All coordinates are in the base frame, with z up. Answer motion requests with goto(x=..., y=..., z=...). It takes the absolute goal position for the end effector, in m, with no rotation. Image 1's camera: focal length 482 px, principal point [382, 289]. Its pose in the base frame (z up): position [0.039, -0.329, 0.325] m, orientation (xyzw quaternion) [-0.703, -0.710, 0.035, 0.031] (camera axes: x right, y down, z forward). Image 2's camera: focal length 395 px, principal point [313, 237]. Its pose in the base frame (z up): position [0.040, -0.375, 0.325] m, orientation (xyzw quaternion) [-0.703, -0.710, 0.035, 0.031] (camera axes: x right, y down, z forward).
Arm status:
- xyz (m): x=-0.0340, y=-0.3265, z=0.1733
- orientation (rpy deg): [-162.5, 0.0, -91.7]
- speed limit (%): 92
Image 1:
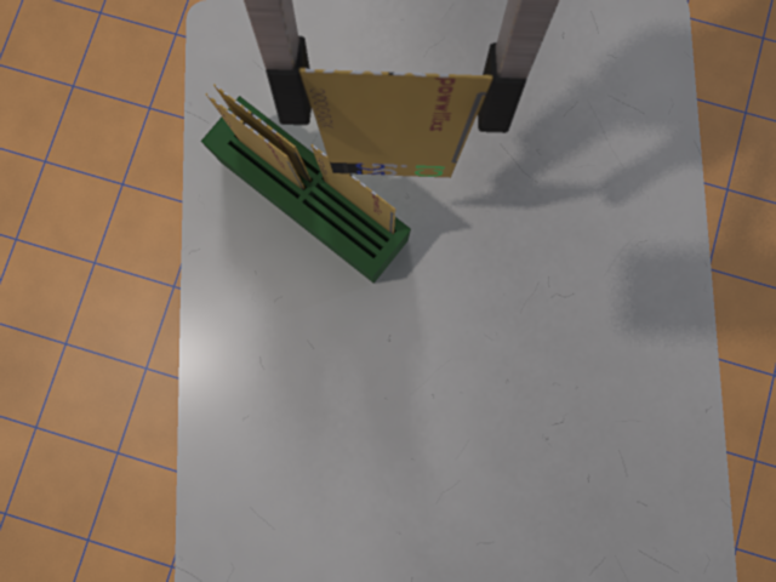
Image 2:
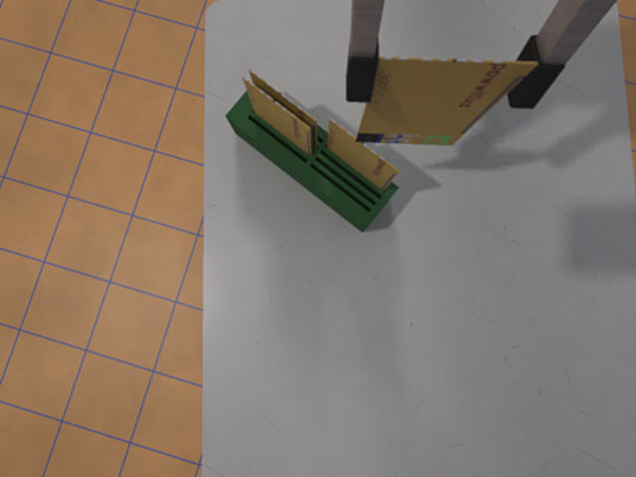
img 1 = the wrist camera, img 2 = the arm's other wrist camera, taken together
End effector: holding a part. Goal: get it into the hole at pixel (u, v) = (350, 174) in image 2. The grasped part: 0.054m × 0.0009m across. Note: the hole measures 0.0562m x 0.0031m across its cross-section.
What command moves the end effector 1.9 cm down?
goto(x=-0.0340, y=-0.3265, z=0.1543)

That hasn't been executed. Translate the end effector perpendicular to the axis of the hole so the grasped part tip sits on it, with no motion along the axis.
goto(x=-0.0347, y=-0.3496, z=0.1733)
